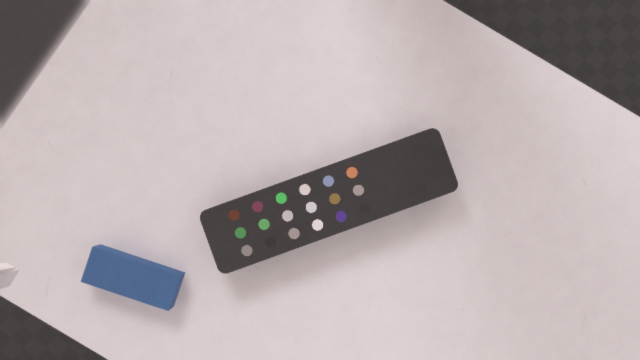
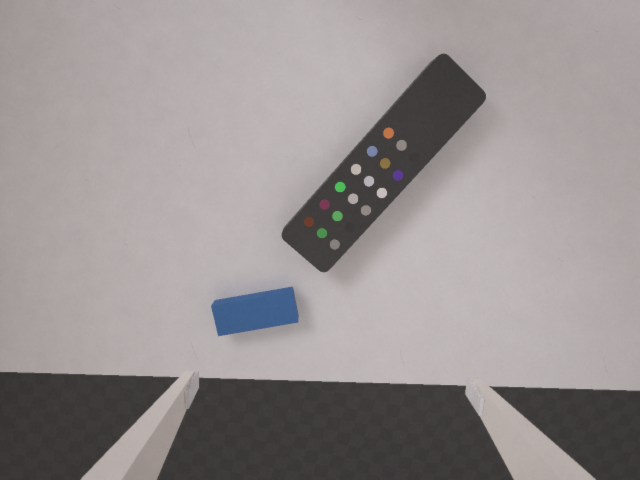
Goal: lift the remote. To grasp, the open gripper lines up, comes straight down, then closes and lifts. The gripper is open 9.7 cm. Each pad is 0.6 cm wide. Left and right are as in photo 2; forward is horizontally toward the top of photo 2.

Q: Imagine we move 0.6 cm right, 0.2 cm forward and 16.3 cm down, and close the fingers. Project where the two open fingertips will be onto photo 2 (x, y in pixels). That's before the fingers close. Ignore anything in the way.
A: [264, 263] and [397, 267]

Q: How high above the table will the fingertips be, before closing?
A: 0.7 cm

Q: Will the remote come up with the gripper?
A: No.

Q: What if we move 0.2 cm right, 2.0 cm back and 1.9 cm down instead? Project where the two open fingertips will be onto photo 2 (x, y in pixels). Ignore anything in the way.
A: [217, 399] and [451, 405]

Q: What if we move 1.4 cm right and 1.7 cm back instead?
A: [240, 421] and [501, 427]

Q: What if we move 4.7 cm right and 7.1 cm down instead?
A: [325, 310] and [509, 315]

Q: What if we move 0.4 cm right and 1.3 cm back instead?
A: [212, 411] and [474, 417]

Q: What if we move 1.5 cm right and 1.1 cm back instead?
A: [242, 407] and [505, 413]

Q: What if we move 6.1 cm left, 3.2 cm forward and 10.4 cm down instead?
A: [135, 237] and [303, 243]

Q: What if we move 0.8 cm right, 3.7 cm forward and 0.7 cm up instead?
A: [211, 286] and [503, 295]
